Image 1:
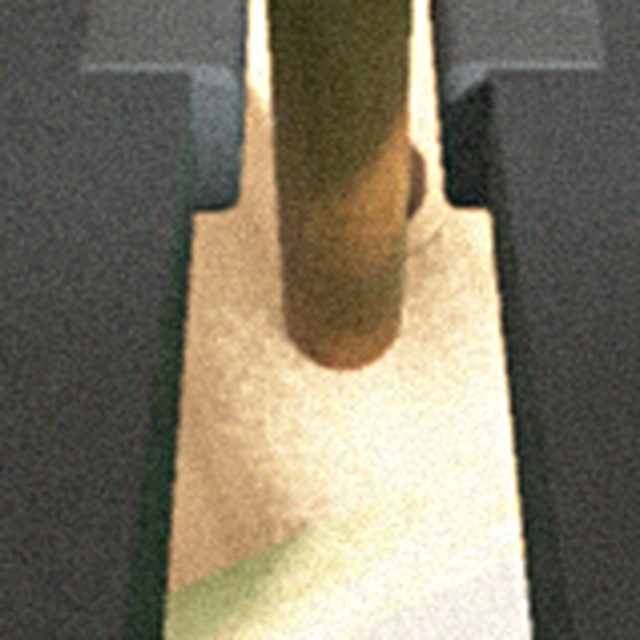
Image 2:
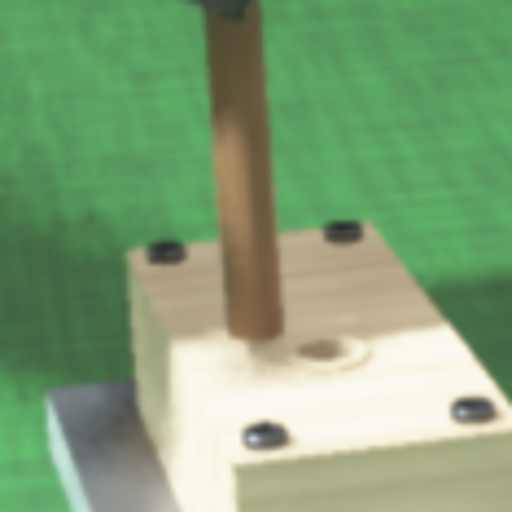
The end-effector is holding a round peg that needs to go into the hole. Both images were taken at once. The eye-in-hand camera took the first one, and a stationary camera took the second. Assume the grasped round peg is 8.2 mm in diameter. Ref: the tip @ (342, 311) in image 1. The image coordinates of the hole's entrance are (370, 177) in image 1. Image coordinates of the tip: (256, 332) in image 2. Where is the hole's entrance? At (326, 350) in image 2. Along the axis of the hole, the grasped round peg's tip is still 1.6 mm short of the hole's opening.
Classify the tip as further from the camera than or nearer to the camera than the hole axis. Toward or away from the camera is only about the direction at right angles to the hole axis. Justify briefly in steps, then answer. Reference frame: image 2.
Image 2: tip at (256, 332), hole at (326, 350)
Image 1: tip at (342, 311), hole at (370, 177)
Let g be the gap along the axis, d the offset away from image 2's camera, and s the offset to the right in image 2
s ≈ -9.6 mm
In image 2 it looks 3.0 mm out along the axis: 0.93 g + 0.36 d = 3.0
In image 1 it looks -1.8 mm across the axis (right is positive): -0.97 d - 0.24 s = -1.8
Solving: g = 1.6 mm, d = 4.2 mm
So: further
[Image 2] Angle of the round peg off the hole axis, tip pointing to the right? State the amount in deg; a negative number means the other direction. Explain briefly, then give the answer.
Tip at (256, 332)
30 mm back along its center line: (240, 126)
If it were straight, that would be at (240, 126)
The difference has a component of 0.0 px to the right
At about 7.16 px/mm, that's 0.0 / 7.16 = 0.0 mm
Its tail end leans asin(0.0 / 30) = 0° that way
So: 0
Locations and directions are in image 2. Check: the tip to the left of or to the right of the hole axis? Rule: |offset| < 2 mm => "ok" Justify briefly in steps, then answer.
Tip at (256, 332), hole at (326, 350)
Gap along the axis ≈ 1.6 mm
Pushed straight in, it lands at (256, 343)
Its miss has a component of 68.8 px to the left
Scale that way ≈ 7.13 px/mm
Offset = 68.8 / 7.13 = 9.6 mm
So: left
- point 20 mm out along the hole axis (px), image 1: (372, 36)
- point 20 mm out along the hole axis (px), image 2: (316, 212)
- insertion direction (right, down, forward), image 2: [0.09, 0.98, 0.16]
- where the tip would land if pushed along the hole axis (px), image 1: (343, 320)
